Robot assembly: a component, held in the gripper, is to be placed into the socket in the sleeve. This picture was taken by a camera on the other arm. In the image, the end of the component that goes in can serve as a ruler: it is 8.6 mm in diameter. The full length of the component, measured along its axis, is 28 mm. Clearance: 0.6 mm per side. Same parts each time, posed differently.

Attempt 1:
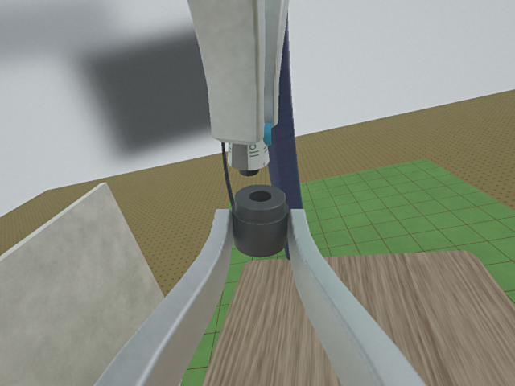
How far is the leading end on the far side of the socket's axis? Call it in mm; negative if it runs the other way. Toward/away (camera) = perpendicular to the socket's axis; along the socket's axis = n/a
0.0

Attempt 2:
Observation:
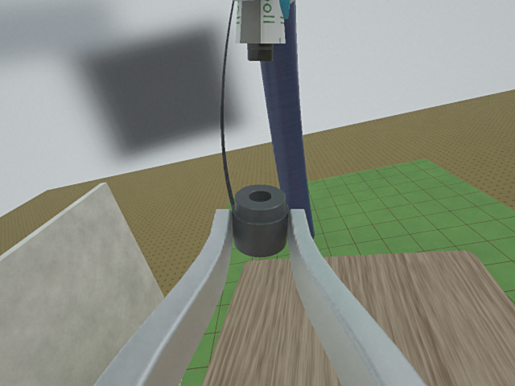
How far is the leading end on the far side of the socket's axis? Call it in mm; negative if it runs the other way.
0.0

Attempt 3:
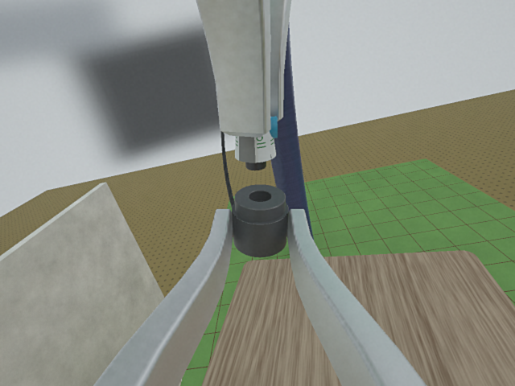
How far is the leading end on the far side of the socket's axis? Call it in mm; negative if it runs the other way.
+1.2

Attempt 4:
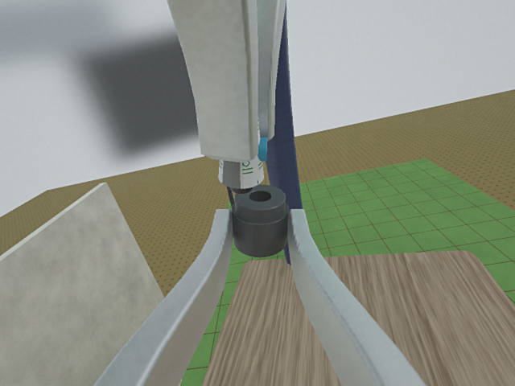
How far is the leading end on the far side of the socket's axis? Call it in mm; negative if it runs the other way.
-11.3

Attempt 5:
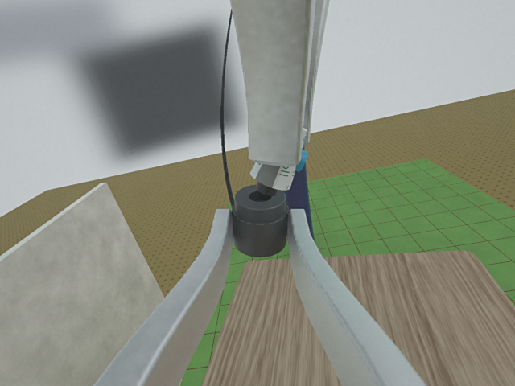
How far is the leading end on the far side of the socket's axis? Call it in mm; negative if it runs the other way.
-7.8

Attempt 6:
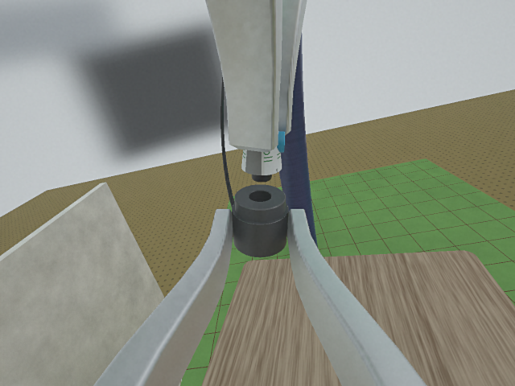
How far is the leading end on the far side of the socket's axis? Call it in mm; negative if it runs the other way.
+1.7
